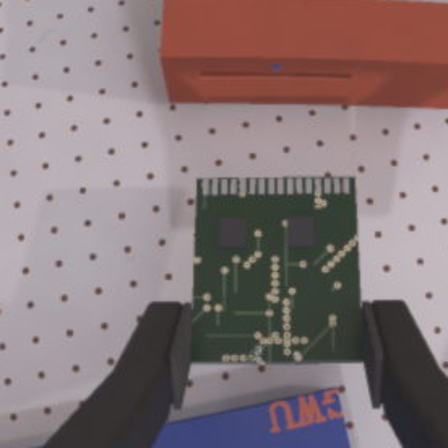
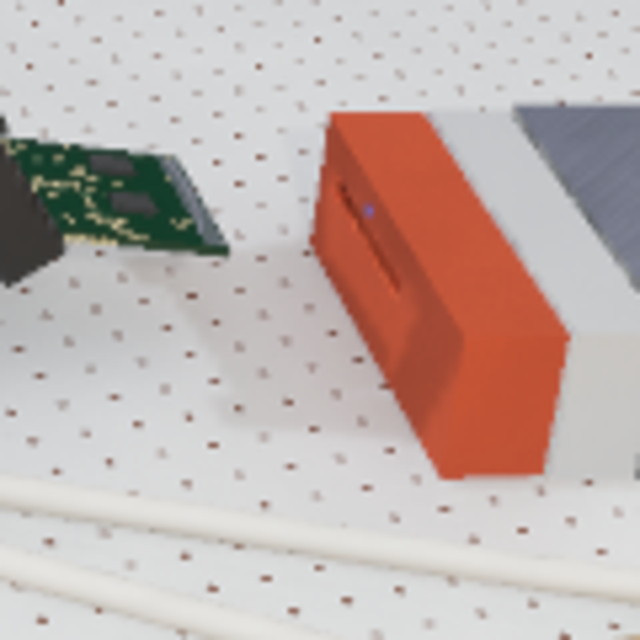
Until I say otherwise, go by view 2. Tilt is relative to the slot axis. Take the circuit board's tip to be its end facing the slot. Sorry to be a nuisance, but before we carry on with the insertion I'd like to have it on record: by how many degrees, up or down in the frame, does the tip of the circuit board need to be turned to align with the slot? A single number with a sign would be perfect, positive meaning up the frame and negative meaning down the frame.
+6°
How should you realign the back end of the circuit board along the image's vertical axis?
Tilt it down
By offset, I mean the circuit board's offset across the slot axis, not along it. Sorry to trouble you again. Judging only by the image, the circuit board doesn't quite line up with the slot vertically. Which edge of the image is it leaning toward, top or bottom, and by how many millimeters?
Top, 5.1 mm
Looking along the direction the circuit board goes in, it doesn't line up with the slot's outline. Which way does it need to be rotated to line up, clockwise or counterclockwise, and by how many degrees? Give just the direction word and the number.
clockwise 3
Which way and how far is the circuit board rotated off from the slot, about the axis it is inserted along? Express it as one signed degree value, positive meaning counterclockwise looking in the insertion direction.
+3°
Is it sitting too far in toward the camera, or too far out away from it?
Too far in toward the camera
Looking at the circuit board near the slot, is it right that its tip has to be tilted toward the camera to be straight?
Yes
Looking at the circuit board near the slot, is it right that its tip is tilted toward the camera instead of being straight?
No
